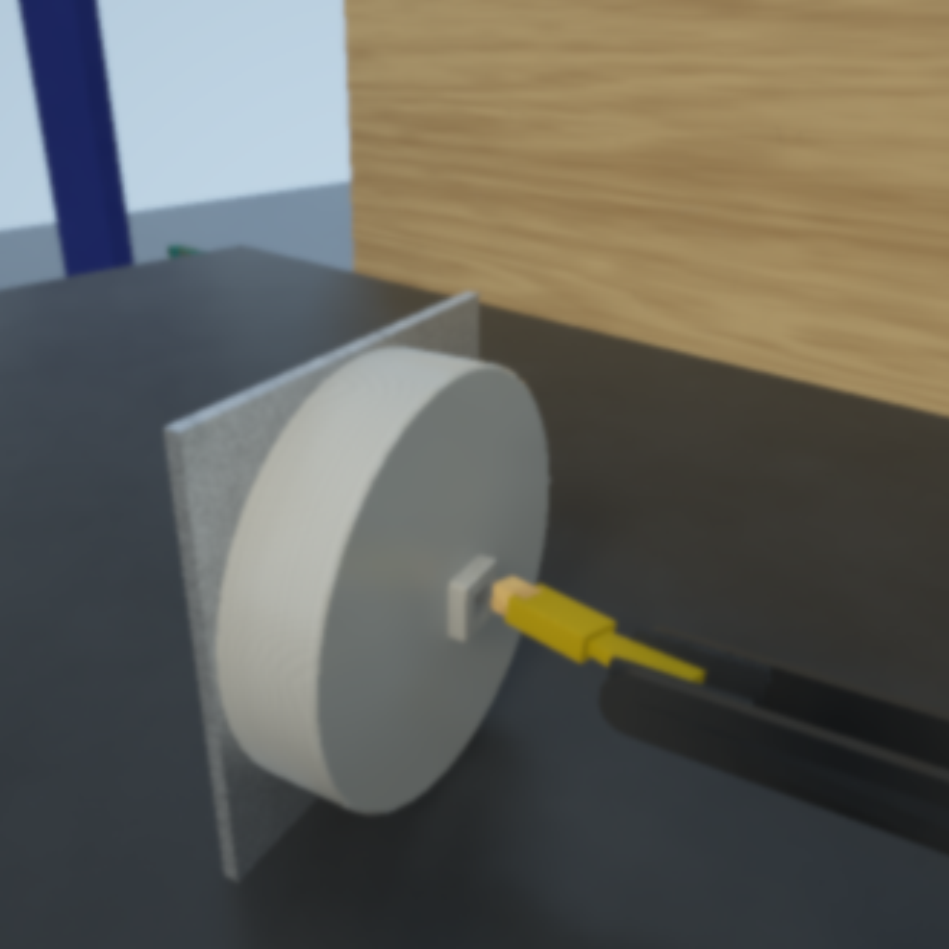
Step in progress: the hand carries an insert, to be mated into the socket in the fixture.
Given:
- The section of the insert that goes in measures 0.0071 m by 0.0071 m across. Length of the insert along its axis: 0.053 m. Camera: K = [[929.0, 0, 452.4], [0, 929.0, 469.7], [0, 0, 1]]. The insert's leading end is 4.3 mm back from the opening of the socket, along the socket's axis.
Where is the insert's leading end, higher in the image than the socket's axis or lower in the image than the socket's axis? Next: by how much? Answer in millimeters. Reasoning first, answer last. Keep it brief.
Tip at (501,591), socket at (481,600)
Gap along the axis ≈ 4.3 mm
Pushed straight in, it lands at (486,586)
Its miss has a component of 14.7 px toward the top of the picture
Scale that way ≈ 4.01 px/mm
Offset = 14.7 / 4.01 = 3.7 mm
So: higher, 3.7 mm
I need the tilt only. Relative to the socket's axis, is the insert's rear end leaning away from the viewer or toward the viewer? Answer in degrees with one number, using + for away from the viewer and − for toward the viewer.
-12
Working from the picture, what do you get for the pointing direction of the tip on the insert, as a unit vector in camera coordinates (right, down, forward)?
[-0.71, -0.31, 0.63]
